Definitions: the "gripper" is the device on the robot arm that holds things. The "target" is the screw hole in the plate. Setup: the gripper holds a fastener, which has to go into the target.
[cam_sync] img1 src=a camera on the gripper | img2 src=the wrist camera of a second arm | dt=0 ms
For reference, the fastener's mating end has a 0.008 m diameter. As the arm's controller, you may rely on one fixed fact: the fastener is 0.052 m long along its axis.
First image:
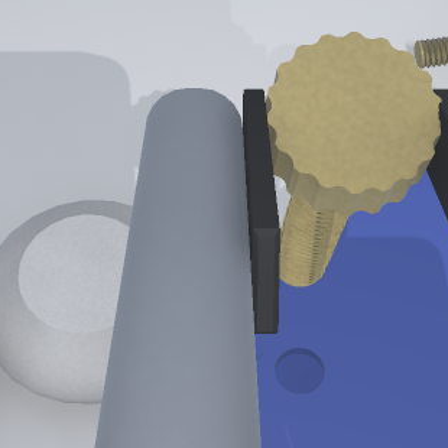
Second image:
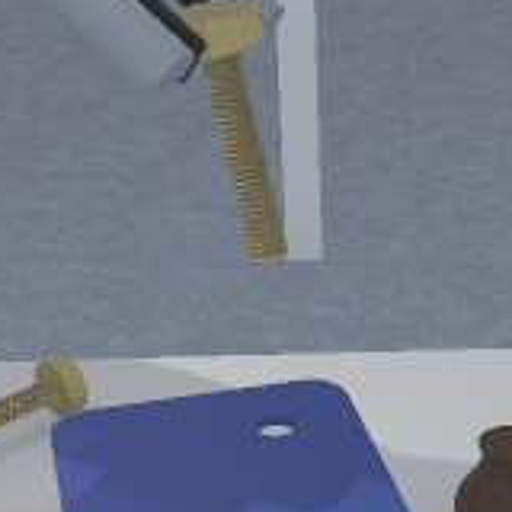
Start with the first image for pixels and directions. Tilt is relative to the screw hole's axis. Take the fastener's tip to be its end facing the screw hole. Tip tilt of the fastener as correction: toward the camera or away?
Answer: As correction, the tip should be tilted 10° toward the camera.

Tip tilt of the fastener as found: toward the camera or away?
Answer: As found, the tip is tilted 10° away from the camera.
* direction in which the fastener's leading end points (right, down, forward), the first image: [-0.06, 0.39, 0.92]
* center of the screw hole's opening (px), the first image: (299, 370)

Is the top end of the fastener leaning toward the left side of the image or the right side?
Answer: Right side

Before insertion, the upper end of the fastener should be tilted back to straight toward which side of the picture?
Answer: Left
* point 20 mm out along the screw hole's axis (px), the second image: (271, 346)
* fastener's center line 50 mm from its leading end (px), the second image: (211, 22)
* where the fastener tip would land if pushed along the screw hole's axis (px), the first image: (285, 374)
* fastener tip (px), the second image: (270, 255)

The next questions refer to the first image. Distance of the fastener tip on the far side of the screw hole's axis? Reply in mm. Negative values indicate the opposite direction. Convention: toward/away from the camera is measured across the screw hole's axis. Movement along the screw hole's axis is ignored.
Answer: -1.0

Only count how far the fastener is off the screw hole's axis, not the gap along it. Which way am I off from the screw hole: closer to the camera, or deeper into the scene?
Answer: Closer to the camera.
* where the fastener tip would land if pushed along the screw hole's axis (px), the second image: (278, 420)
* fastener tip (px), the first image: (298, 262)
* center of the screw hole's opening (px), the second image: (275, 425)
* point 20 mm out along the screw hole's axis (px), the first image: (306, 319)
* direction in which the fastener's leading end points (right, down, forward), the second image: [0.18, 0.87, 0.46]
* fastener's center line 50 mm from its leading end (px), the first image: (352, 118)
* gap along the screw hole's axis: 40.4 mm
